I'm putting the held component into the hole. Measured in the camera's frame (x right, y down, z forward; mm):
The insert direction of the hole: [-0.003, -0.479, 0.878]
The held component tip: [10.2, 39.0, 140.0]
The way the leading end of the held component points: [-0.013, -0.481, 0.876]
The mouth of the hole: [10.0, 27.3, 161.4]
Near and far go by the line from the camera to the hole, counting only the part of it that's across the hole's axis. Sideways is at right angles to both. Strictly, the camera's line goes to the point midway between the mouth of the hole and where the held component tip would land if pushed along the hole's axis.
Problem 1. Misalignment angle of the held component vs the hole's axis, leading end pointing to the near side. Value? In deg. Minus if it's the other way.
0
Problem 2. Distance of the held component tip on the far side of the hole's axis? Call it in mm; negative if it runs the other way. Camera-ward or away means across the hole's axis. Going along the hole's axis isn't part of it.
0.0
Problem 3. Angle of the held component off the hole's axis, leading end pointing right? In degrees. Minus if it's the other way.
-1
